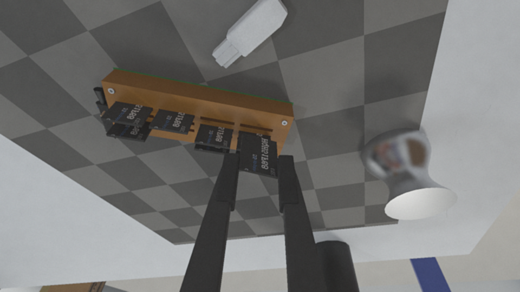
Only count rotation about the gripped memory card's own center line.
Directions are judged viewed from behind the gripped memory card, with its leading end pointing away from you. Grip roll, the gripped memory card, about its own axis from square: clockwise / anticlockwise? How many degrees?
16° clockwise
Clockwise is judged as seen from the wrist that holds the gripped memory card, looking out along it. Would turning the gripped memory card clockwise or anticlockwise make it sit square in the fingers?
anticlockwise
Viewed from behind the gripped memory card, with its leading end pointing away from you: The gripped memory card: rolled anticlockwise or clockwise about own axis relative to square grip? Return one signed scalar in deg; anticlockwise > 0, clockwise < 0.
-16
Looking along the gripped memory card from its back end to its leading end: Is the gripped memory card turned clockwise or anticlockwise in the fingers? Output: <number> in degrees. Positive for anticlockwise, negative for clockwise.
-16
